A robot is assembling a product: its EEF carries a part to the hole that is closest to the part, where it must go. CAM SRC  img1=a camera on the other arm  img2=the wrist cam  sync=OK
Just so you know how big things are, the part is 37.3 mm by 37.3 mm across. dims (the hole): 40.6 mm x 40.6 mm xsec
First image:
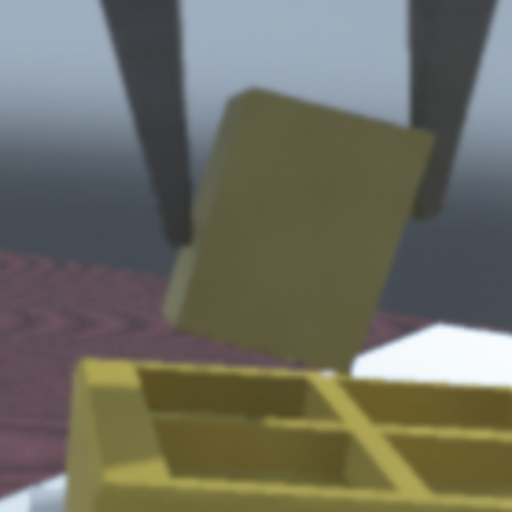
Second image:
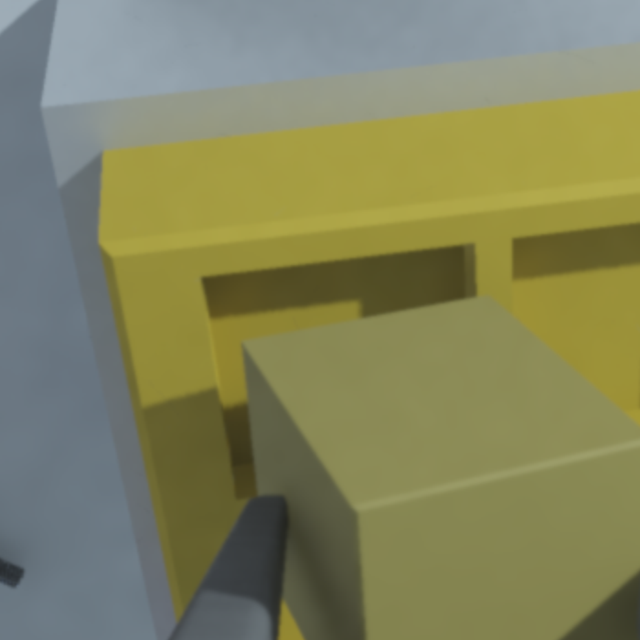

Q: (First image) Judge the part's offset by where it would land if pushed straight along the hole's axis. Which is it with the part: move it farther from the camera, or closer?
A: Move it farther from the camera, 2.3 mm.
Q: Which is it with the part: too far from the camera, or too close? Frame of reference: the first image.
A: Too close to the camera, 2.3 mm.
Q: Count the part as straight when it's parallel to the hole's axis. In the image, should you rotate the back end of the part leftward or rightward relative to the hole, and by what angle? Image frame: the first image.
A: Leftward, 10.5°
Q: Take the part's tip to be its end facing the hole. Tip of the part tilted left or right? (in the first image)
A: Left
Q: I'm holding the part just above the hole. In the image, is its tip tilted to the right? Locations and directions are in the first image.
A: No
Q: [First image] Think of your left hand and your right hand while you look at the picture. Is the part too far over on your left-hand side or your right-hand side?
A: It's too far over on the right-hand side.
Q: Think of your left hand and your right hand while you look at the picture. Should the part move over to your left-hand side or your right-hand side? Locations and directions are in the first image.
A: It should move over to the left-hand side.
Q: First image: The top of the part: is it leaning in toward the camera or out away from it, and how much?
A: Out away from the camera, 7.5 degrees
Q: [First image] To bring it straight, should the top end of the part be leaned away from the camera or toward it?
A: Lean it 7.5 degrees toward the camera.
